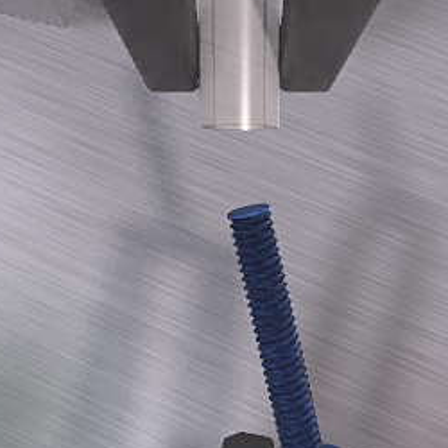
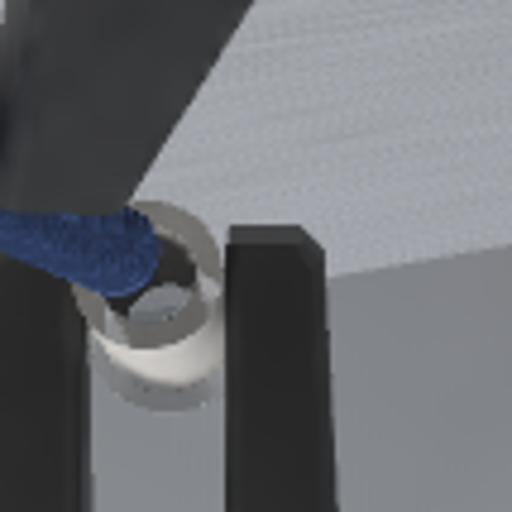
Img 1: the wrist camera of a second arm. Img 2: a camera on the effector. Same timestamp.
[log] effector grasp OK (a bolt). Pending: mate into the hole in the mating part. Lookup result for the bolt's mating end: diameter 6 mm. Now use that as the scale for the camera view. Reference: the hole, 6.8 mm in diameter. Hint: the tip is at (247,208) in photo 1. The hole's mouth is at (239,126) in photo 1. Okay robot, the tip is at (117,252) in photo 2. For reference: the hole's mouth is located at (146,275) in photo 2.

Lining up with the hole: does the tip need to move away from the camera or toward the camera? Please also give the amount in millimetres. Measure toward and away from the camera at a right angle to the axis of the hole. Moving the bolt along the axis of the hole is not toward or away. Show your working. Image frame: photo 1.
Tip at (247,208), hole at (239,126)
Gap along the axis ≈ 10.7 mm
Pushed straight in, it lands at (248,127)
Its miss has a component of 0.2 px toward the camera
Scale that way ≈ 0.59 px/mm
Offset = 0.2 / 0.59 = 0.3 mm
So: Away, 0.3 mm

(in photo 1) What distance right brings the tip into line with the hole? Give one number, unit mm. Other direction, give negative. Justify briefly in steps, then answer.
Tip at (247,208), hole at (239,126)
Gap along the axis ≈ 10.7 mm
Pushed straight in, it lands at (248,127)
Its miss has a component of 9.1 px right
Scale that way ≈ 7.71 px/mm
Offset = 9.1 / 7.71 = 1.2 mm
So: -1.2

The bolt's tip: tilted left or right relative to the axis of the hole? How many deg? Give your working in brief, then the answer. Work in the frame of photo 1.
Tip at (247,208)
30 mm back along its center line: (295,418)
If it were straight, that would be at (247,422)
The difference has a component of 48.1 px right
At about 7.24 px/mm, that's 48.1 / 7.24 = 6.6 mm
Its back end leans asin(6.6 / 30) = 13° that way, so its tip points left
So: Left, 13°

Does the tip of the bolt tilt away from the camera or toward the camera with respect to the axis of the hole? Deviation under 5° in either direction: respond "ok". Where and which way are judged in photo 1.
ok
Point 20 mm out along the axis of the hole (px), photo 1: (238,276)
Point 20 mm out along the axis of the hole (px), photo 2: (125,221)
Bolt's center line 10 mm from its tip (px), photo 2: (68,227)
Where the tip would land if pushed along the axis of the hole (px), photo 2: (129,279)
